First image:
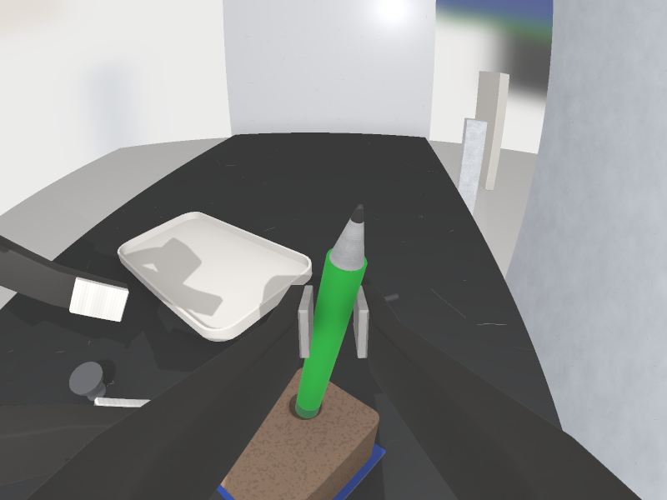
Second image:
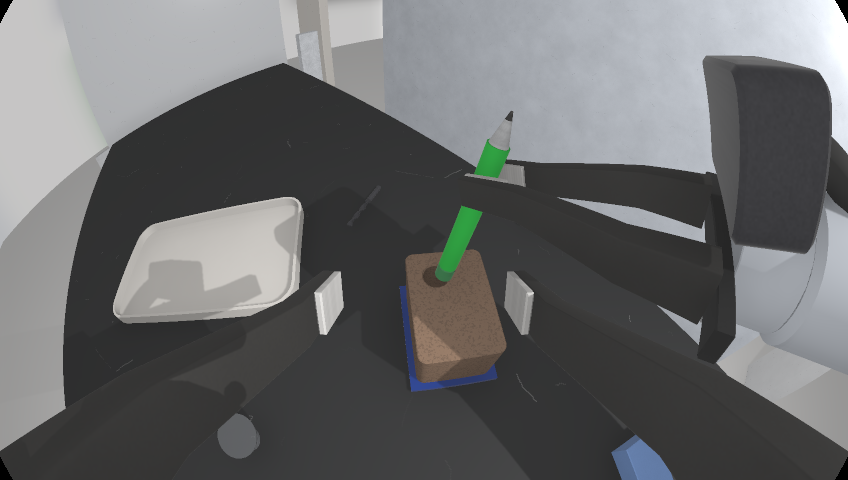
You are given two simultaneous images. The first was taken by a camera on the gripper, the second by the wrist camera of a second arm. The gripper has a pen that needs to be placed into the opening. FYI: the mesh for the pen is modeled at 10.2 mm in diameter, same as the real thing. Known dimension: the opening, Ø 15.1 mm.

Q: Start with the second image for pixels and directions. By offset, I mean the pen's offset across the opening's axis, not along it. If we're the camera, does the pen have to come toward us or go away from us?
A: away from us
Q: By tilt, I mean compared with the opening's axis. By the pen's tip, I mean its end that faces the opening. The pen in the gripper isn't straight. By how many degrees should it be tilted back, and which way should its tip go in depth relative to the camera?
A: 6.0°, tip away from the camera
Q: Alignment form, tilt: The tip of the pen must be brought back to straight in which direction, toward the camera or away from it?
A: The tip must be brought back 6.0° away from the camera.
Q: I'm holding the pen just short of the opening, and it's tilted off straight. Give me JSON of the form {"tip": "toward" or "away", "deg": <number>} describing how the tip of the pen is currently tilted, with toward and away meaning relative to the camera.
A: {"tip": "toward", "deg": 6.0}
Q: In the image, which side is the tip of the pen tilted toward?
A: Left
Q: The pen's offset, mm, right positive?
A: 4.1 mm
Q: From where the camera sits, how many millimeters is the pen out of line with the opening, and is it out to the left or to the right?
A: 4.1 mm, to the right
